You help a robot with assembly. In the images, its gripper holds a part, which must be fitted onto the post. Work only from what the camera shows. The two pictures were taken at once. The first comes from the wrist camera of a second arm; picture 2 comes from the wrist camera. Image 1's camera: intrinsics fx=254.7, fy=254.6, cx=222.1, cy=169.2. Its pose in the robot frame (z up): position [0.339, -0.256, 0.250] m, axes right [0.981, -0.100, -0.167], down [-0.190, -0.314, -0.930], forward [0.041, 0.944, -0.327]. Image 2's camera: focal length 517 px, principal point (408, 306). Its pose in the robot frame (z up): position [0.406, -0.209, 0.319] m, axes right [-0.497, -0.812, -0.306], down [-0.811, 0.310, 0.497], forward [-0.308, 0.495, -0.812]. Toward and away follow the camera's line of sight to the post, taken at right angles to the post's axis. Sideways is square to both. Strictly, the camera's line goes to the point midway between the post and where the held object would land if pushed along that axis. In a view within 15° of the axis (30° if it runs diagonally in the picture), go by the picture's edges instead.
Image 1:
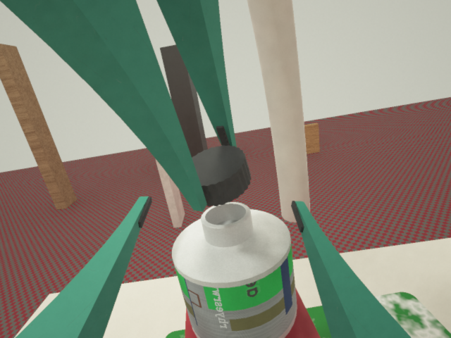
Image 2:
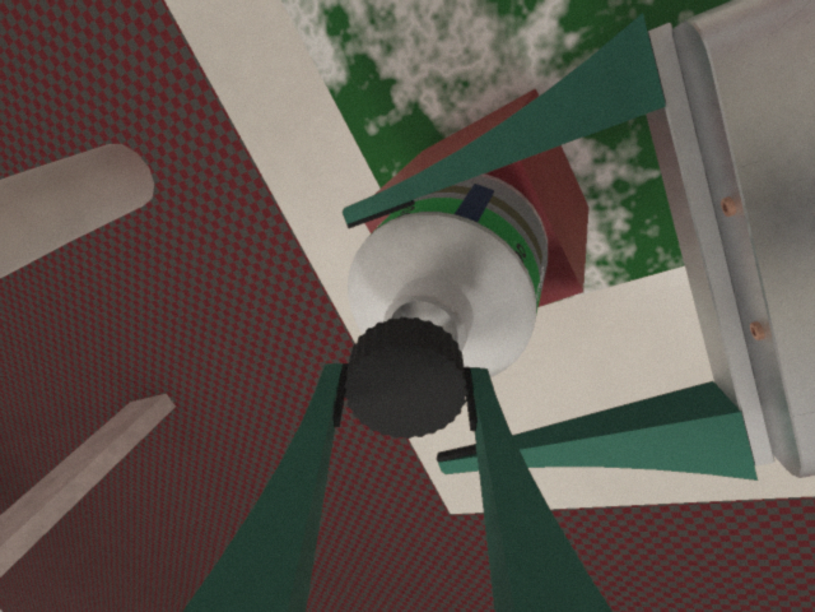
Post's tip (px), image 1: (225, 213)
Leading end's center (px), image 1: (220, 183)
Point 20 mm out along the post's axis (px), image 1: (219, 182)
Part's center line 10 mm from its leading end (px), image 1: (214, 169)
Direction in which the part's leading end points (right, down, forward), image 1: [0.29, 0.78, 0.56]
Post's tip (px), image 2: (423, 332)
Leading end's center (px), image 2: (406, 364)
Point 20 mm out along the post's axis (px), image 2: (405, 366)
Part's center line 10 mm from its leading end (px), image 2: (405, 385)
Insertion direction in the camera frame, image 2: [0.31, -0.50, 0.81]
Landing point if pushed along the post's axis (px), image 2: (423, 331)
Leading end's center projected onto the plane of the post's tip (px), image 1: (225, 213)
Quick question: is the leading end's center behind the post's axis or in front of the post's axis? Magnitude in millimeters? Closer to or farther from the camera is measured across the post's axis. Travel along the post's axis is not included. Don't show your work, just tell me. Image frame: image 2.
In front, 0.4 mm
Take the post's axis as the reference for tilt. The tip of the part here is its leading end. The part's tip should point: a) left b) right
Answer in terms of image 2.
b
